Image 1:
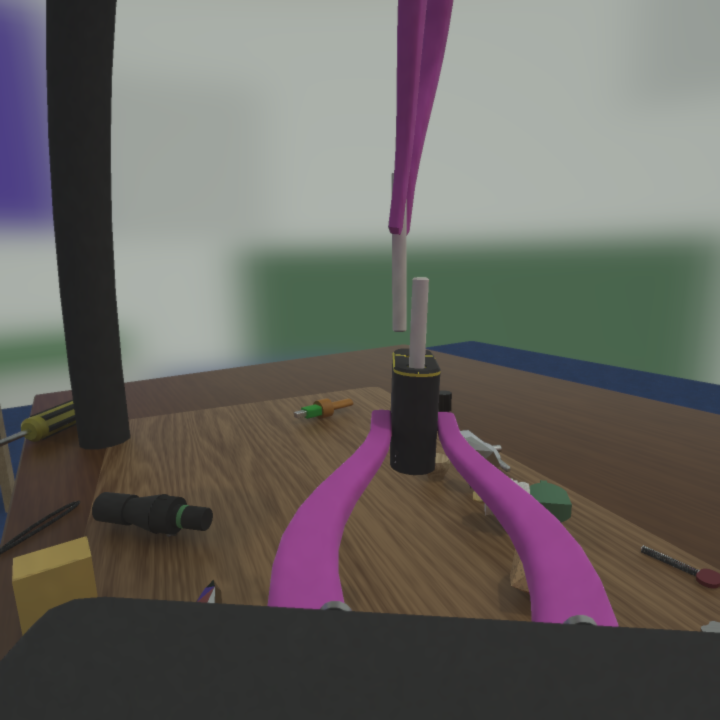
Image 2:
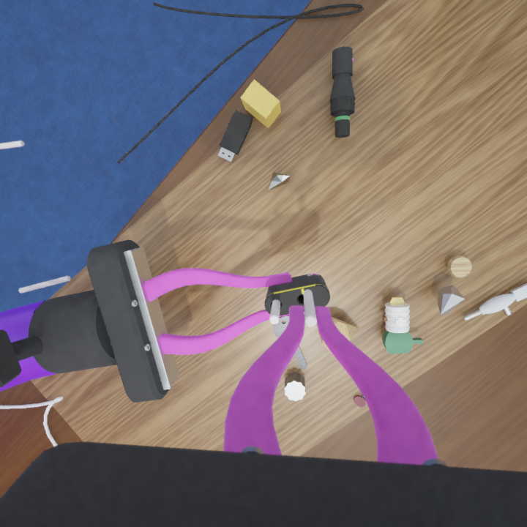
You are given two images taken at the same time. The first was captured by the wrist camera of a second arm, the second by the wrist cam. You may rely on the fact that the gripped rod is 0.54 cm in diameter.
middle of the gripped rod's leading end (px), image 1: (399,331)
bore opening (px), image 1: (413,356)
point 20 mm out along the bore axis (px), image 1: (416,302)
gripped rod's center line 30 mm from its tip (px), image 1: (399,250)
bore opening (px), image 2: (302,299)
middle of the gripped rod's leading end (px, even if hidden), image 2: (307,293)
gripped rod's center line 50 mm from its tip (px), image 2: (310,317)
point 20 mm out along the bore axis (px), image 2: (304,308)
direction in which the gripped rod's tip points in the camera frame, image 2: [0.10, -0.14, 0.99]
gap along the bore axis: 8.8 mm
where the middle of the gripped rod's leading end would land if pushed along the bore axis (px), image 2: (307,290)
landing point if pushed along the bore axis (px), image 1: (398,353)

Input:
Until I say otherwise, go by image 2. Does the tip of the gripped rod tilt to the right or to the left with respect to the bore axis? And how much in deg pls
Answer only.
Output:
right, 1 degree

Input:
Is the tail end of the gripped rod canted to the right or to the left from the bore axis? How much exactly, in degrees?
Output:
left, 1 degree

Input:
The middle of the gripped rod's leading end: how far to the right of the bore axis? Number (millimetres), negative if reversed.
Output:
3.7

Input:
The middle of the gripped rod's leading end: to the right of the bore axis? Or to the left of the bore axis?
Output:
right

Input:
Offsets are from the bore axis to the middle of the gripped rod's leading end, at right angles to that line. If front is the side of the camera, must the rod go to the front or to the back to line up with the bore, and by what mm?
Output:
To the back, 5.8 mm.

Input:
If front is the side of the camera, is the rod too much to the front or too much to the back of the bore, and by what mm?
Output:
Too much to the front, 5.8 mm.

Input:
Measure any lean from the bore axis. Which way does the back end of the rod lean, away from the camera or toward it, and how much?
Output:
Toward the camera, 2 degrees.

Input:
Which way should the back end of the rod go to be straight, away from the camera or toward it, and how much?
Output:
Away from the camera, 2 degrees.

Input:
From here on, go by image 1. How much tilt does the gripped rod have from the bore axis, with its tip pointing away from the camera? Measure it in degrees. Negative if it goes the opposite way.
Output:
1
